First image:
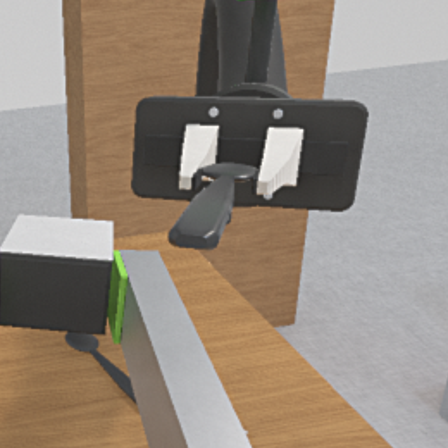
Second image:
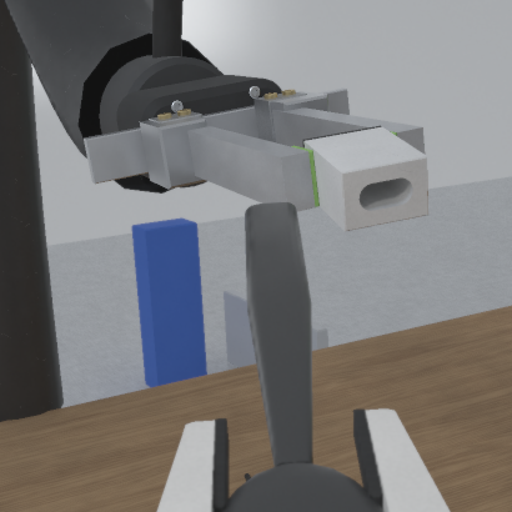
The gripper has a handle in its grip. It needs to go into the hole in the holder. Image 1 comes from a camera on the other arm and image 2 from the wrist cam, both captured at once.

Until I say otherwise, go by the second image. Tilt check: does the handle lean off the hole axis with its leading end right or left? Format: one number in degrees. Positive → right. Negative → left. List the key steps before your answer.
Leading end at (270, 209)
50 mm back along its center line: (277, 286)
If it were straight, that would be at (326, 275)
The difference has a component of 47.2 px left
At about 4.24 px/mm, that's 47.2 / 4.24 = 11.1 mm
Its rear end leans asin(11.1 / 50) = 13° that way, so its leading end points right
Answer: 13
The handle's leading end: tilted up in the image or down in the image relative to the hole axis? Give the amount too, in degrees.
up, 2°
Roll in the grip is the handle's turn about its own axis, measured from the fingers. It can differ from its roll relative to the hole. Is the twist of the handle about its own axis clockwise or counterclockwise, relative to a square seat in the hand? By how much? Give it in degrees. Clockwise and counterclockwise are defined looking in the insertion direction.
counterclockwise, 1°
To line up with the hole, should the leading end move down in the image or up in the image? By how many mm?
up, 0.3 mm
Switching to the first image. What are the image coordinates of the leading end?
(191, 241)
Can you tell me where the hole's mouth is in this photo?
(63, 248)
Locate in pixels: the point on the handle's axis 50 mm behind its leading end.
(209, 208)
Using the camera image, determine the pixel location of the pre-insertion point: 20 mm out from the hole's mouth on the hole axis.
(68, 230)
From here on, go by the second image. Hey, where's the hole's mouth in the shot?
(386, 194)
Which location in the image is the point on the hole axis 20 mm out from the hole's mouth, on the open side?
(412, 216)
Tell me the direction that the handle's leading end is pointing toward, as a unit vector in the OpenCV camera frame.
[-0.02, -0.50, 0.87]
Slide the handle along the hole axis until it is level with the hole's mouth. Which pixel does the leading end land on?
(266, 204)
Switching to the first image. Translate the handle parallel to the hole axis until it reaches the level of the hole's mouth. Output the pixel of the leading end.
(192, 245)
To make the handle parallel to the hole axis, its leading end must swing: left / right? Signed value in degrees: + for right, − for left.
13
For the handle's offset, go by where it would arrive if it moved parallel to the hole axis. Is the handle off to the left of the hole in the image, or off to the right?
It's off to the right.
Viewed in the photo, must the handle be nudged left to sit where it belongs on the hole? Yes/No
Yes
